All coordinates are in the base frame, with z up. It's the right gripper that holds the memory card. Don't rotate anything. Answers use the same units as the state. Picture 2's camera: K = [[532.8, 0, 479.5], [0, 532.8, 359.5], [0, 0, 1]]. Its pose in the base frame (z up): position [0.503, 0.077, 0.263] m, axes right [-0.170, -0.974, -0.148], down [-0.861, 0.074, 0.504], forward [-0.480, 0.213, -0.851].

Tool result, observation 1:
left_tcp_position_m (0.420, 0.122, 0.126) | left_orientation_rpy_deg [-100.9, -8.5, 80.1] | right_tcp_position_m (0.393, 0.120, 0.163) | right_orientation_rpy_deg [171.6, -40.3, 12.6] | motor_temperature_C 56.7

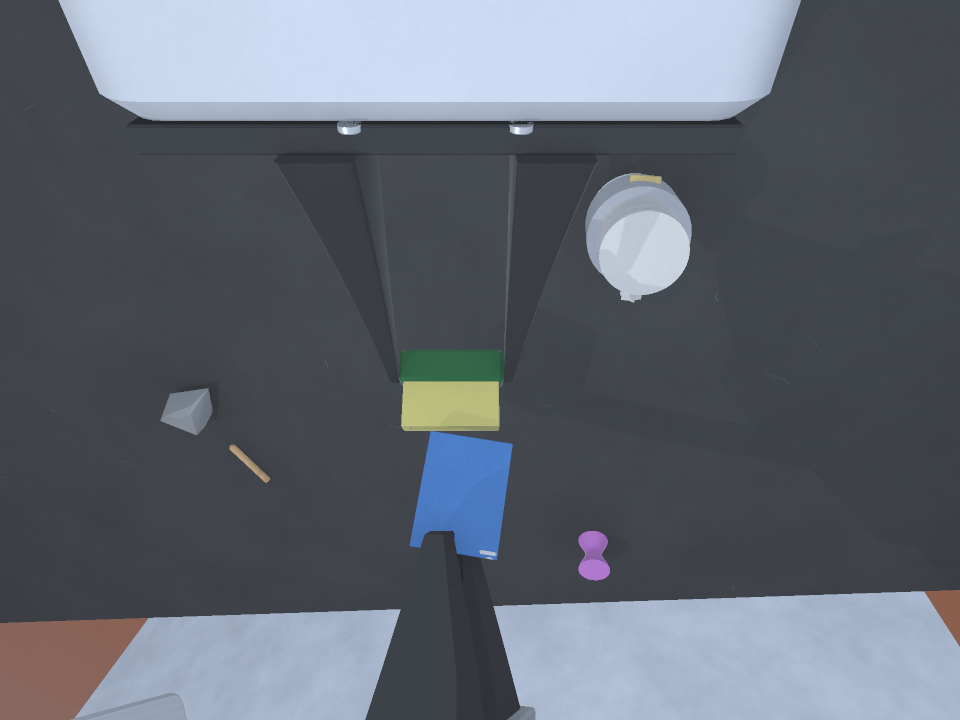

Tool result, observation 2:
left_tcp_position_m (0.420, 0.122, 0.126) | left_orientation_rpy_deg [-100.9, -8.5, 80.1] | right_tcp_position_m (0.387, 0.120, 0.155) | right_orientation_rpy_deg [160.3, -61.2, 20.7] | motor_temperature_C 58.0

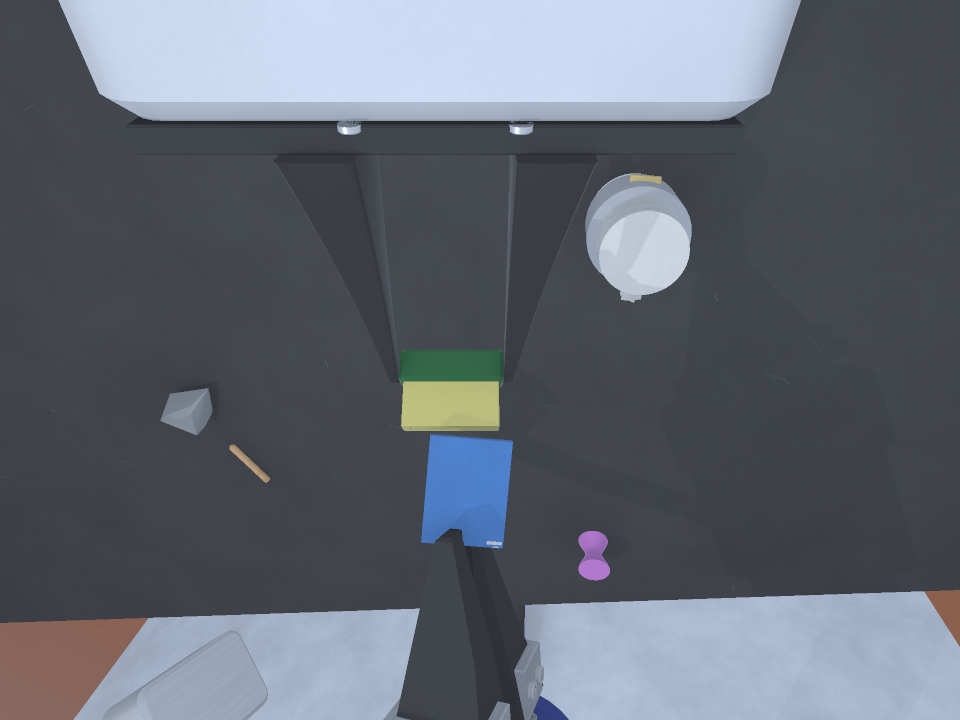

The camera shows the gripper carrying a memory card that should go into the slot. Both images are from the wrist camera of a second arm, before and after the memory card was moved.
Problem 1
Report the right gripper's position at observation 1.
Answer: (0.393, 0.120, 0.163)

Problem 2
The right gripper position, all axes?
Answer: (0.387, 0.120, 0.155)
